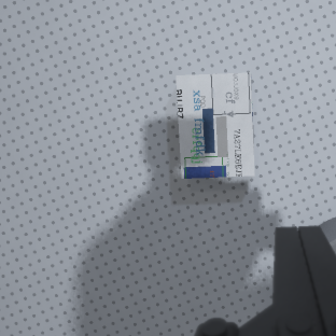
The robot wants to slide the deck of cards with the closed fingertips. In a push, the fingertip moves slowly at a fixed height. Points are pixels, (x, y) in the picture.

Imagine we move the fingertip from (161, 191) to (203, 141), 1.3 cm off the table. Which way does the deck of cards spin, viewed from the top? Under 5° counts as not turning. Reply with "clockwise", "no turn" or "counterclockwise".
counterclockwise
